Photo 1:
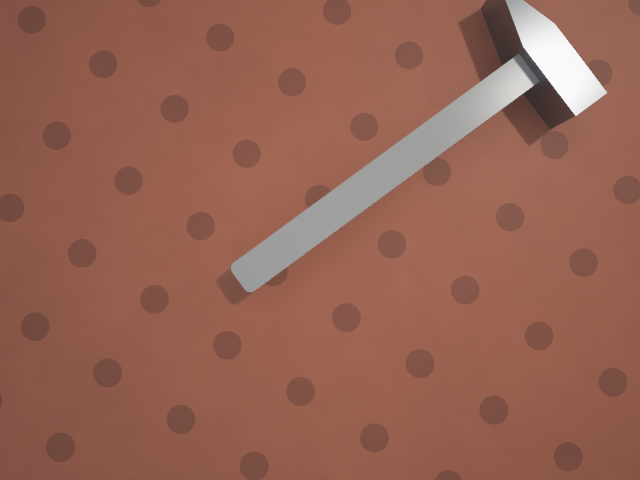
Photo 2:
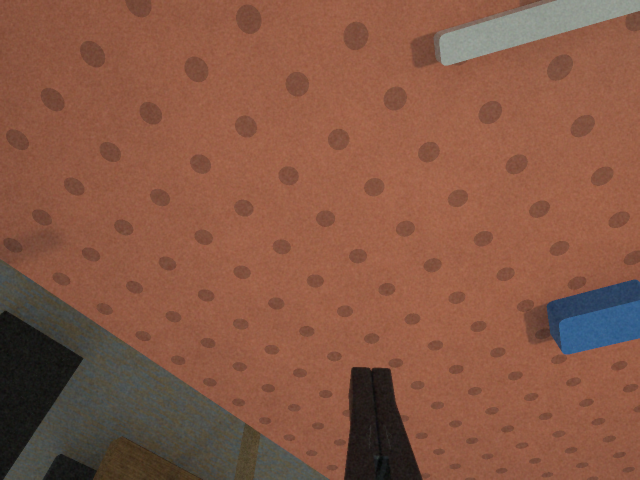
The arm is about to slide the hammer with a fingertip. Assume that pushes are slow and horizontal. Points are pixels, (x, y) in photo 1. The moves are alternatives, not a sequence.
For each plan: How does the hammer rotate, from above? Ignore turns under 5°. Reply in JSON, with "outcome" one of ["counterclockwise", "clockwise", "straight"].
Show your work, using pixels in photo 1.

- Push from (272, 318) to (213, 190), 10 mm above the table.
Center of mass: (519, 80)
Looking along the push, its line passes 180 mm left of the center of mass.
Pushing on the left turns it clockwise.
Answer: {"outcome": "clockwise"}

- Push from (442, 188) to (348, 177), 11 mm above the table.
Center of mass: (519, 80)
Looking along the push, its line passes 65 mm left of the center of mass.
Pushing on the left turns it clockwise.
Answer: {"outcome": "clockwise"}

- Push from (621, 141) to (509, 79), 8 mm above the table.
Center of mass: (519, 80)
Looking along the push, its line passes 1 mm left of the center of mass.
That leaves almost no lever to turn it.
Answer: {"outcome": "straight"}
